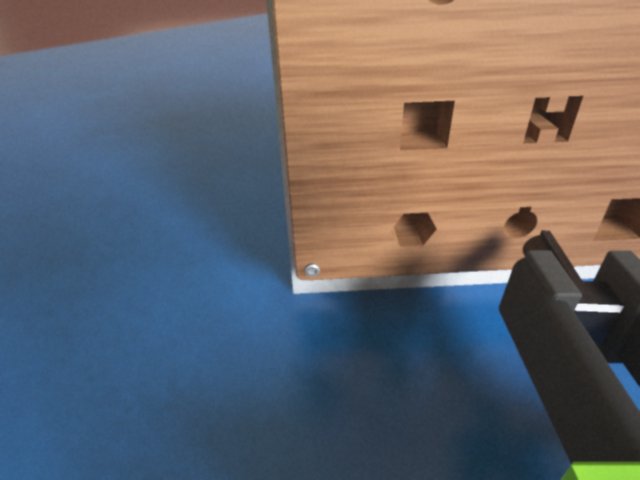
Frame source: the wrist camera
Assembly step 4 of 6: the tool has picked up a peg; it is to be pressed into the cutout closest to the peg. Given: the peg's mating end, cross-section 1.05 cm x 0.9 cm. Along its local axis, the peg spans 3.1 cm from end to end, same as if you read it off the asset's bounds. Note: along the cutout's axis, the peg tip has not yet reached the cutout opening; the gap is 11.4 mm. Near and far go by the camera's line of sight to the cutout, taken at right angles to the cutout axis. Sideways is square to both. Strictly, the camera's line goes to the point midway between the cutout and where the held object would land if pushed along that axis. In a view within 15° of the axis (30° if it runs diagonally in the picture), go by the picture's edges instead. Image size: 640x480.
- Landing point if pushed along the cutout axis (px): (521, 223)
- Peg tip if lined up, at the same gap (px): (537, 247)
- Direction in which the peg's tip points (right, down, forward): [0.07, -0.59, 0.80]
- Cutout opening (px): (520, 224)
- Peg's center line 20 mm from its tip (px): (566, 294)
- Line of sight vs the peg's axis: 43°
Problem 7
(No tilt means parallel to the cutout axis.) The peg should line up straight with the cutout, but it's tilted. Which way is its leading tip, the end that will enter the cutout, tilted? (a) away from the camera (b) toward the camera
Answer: a
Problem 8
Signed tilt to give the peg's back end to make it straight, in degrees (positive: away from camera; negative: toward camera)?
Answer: +4°
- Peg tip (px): (538, 246)
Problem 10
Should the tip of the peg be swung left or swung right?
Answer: It should be swung left.
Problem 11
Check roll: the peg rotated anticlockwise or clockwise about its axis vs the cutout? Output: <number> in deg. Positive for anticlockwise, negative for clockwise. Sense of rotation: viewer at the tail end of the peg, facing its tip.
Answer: -2
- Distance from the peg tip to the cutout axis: 0.4 mm
